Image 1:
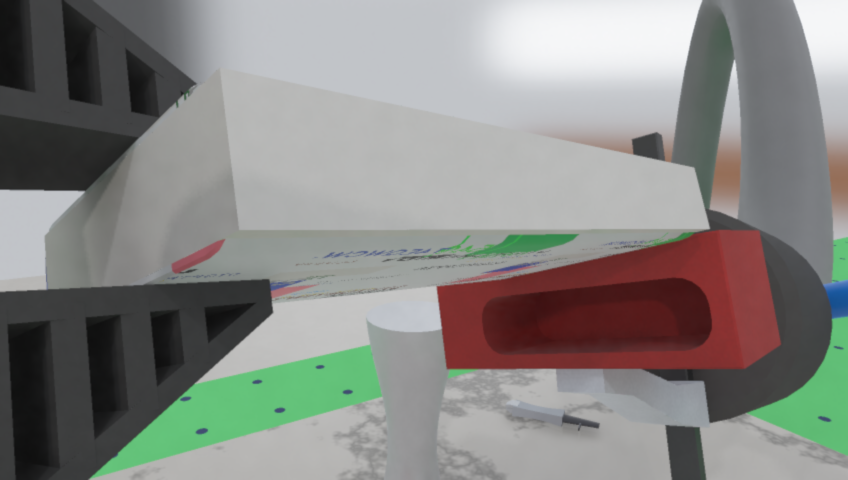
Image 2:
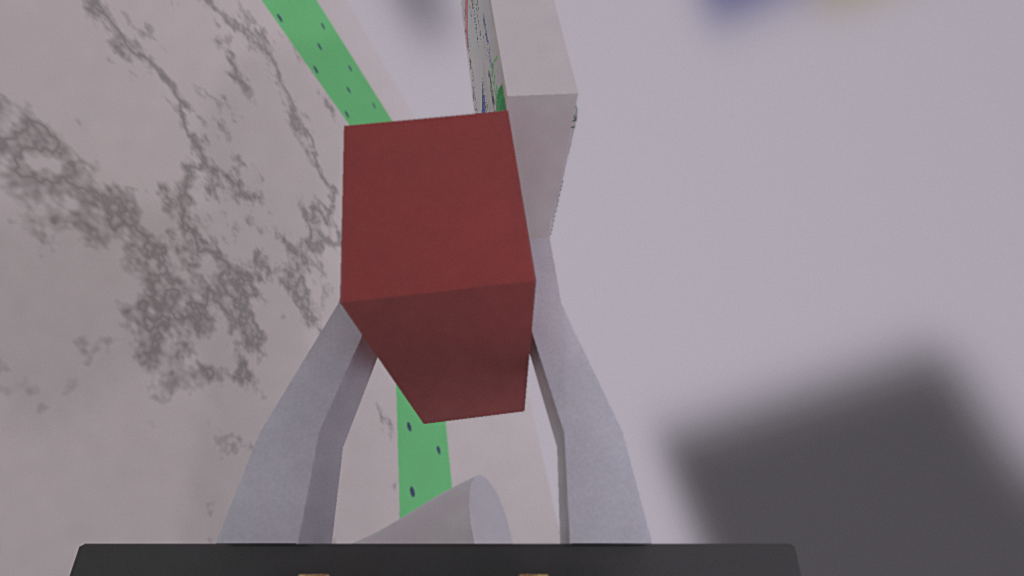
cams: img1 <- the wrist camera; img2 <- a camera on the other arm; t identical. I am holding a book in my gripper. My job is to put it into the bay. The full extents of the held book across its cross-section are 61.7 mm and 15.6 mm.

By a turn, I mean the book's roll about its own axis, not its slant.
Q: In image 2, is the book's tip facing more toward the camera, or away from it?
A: toward
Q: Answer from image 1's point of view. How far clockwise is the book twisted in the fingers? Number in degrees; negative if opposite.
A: 0
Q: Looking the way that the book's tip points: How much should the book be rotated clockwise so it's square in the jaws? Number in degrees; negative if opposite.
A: 0
